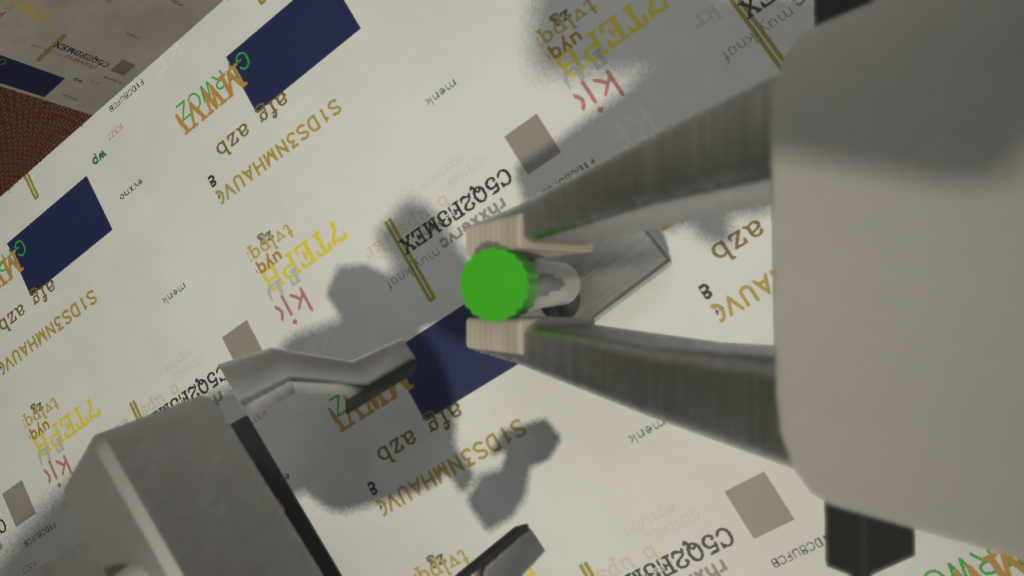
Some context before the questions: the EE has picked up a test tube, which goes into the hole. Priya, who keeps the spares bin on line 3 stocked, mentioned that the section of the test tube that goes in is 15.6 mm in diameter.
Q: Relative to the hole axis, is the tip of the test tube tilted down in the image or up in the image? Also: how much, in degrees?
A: Up, 1°

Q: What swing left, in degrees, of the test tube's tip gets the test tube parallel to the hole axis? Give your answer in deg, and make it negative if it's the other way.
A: 4

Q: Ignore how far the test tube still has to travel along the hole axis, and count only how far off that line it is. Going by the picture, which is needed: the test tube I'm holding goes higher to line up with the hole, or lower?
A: lower

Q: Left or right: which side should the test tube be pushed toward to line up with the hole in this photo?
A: left

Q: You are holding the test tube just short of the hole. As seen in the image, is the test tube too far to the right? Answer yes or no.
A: Yes

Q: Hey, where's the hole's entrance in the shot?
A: [559, 300]

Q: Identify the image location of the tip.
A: [560, 283]

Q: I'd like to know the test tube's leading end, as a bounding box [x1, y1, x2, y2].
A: [541, 264, 578, 302]

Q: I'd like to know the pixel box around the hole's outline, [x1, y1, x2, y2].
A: [539, 279, 580, 321]

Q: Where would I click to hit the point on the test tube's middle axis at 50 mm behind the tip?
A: [515, 284]

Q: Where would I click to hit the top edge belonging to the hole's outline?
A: [559, 279]

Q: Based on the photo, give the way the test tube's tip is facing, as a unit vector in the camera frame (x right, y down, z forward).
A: [0.33, -0.01, 0.94]

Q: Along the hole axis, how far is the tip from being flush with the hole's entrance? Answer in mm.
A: Unclear from nearly end-on: roughly 3 to 28 mm. A look from the side would settle it.

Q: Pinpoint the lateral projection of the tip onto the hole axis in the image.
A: [550, 300]

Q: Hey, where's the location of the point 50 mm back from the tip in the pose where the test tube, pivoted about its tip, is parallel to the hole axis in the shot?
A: [527, 279]

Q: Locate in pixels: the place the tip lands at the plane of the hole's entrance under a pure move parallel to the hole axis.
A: [568, 284]
